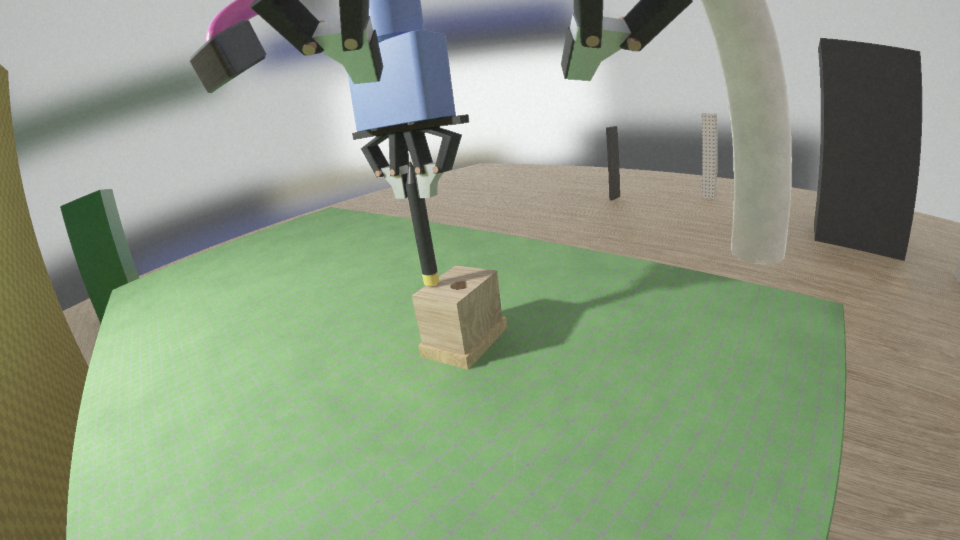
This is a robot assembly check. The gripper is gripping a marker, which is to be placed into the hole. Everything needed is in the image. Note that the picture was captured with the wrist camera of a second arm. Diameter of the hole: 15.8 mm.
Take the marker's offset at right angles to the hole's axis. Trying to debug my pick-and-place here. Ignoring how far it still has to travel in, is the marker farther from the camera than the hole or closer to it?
Farther
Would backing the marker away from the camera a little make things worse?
Yes
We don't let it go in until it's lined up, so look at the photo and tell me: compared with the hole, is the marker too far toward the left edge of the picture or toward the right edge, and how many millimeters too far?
Toward the left edge, 21.6 mm
